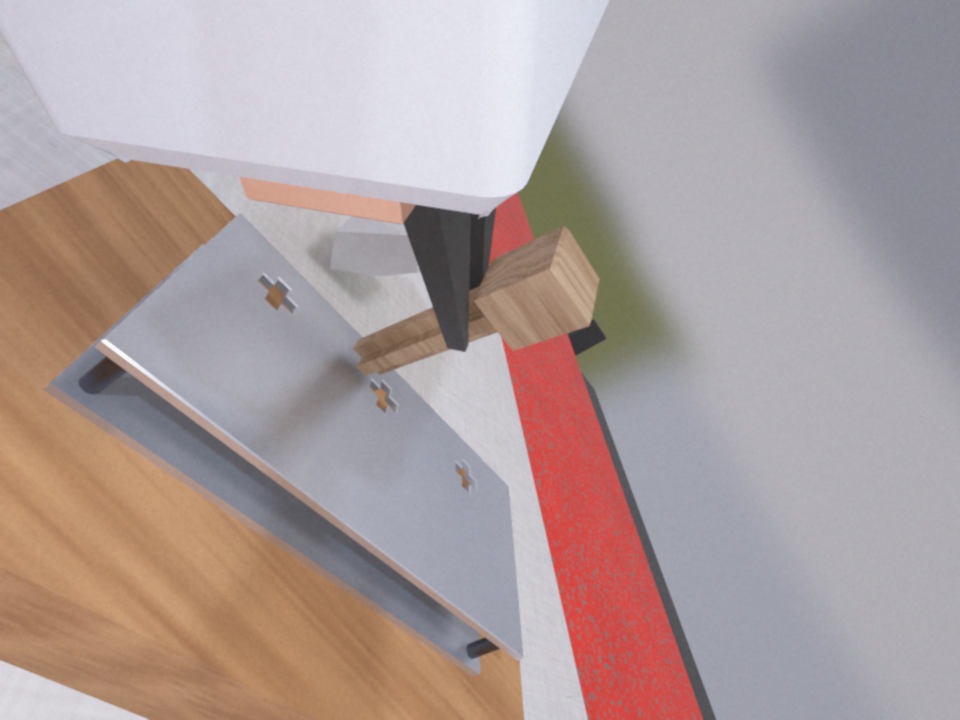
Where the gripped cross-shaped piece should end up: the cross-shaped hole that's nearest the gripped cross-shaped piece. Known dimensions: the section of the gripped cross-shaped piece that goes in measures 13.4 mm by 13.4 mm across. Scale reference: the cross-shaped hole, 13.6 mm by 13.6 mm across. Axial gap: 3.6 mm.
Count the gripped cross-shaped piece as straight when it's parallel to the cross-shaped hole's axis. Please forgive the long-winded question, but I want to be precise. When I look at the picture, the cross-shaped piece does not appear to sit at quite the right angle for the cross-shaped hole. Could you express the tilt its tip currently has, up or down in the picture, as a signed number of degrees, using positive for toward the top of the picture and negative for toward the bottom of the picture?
+8°
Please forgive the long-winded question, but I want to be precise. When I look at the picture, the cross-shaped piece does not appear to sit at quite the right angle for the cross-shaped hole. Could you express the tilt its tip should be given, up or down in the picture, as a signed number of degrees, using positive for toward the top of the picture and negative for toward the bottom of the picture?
-8°
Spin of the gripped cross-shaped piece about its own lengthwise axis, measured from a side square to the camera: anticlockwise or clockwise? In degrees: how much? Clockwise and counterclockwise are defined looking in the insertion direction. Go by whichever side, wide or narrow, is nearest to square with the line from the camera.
anticlockwise, 29°
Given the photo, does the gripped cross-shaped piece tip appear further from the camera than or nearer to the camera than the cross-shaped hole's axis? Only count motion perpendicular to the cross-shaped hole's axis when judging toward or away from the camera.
nearer
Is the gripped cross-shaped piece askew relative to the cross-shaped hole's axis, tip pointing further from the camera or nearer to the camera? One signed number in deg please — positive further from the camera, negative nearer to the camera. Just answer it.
19
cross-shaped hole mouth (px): [384, 396]
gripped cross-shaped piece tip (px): [368, 357]
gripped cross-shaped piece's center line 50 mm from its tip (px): [482, 312]
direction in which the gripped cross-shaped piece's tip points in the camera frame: [-0.77, 0.25, 0.59]
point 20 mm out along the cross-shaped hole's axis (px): [430, 368]
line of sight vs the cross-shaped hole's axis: 61°
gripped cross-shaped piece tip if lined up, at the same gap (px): [392, 391]
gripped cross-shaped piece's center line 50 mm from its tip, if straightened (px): [490, 279]
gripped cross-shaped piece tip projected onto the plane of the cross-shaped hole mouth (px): [360, 362]
